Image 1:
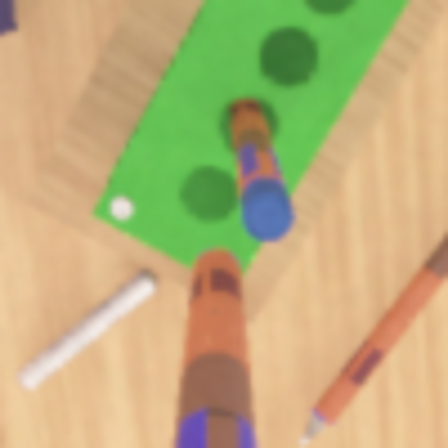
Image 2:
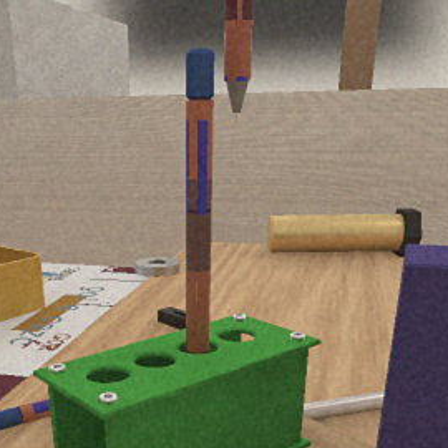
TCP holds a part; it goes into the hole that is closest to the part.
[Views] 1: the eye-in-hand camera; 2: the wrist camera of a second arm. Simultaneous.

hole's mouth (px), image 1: (210, 194)
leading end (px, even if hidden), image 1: (216, 256)
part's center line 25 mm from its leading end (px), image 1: (216, 293)
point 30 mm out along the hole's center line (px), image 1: (209, 226)
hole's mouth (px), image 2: (236, 334)
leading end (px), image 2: (236, 122)
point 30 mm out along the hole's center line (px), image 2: (239, 247)
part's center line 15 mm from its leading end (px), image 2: (237, 65)
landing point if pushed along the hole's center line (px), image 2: (229, 338)
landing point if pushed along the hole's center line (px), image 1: (215, 175)

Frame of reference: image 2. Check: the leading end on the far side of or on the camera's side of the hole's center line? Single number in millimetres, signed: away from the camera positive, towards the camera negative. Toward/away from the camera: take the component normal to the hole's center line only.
-3.8

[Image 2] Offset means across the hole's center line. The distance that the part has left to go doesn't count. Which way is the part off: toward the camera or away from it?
Toward the camera, 3.8 mm.

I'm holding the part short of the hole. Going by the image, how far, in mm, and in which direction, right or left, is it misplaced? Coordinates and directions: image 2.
2.3 mm, left

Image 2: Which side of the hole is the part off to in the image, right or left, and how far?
Left, 2.3 mm

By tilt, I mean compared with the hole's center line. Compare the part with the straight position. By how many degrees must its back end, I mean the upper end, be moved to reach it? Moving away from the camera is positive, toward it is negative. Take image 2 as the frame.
+4°

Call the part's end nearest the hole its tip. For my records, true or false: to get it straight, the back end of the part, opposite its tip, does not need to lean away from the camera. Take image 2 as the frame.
False
